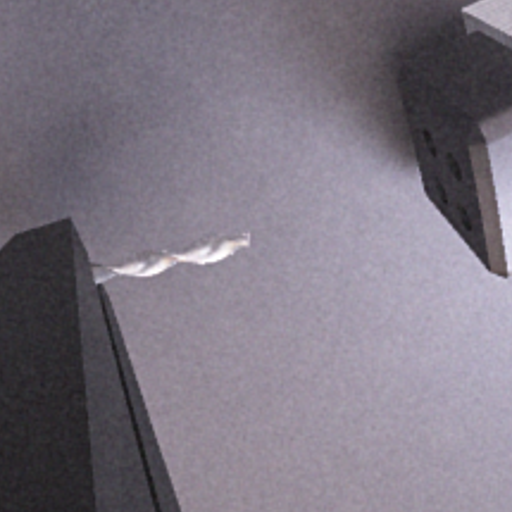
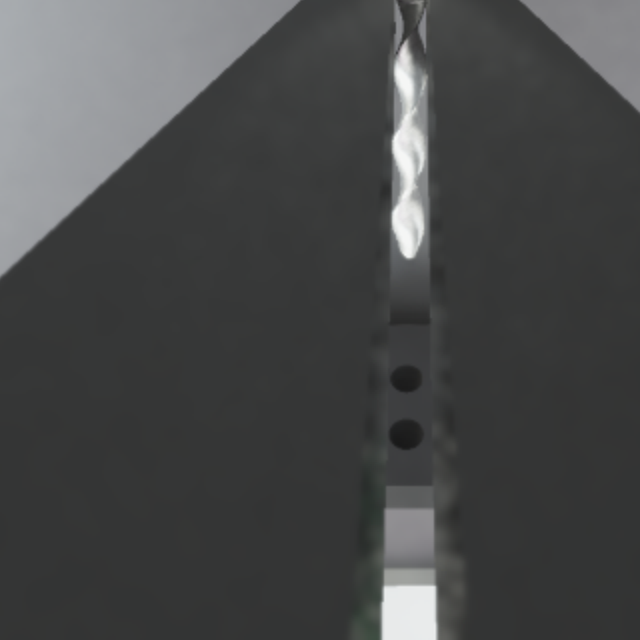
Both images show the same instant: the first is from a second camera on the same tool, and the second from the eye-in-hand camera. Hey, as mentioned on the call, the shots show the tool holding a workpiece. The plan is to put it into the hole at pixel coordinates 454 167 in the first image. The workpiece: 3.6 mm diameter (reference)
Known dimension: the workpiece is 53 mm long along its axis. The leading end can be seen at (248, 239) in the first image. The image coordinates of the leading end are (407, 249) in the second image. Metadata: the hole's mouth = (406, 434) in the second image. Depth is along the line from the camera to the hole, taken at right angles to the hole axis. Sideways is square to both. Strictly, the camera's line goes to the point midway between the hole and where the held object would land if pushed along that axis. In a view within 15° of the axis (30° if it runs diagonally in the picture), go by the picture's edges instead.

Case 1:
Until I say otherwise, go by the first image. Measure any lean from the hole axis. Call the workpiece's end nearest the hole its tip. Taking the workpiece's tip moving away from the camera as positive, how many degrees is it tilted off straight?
-10°
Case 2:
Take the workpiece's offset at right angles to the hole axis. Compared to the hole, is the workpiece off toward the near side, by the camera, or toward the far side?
Toward the far side, 2.5 mm.
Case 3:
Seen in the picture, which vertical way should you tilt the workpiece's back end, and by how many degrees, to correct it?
Down, 7°
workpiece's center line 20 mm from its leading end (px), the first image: (106, 270)
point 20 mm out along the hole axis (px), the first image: (312, 229)
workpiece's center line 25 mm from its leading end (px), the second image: (410, 35)
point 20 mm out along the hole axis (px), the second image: (405, 322)
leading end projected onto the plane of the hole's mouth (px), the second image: (407, 412)
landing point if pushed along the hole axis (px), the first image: (444, 156)
